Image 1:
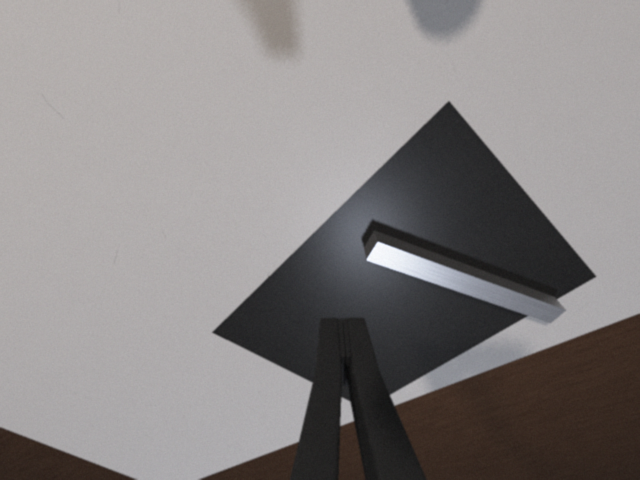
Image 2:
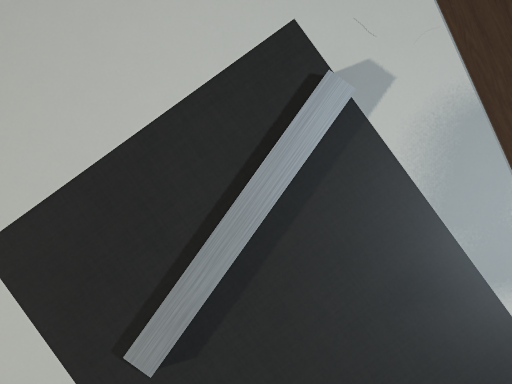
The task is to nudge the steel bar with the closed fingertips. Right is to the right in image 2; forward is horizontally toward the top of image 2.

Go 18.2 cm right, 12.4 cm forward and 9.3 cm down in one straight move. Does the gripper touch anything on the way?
No
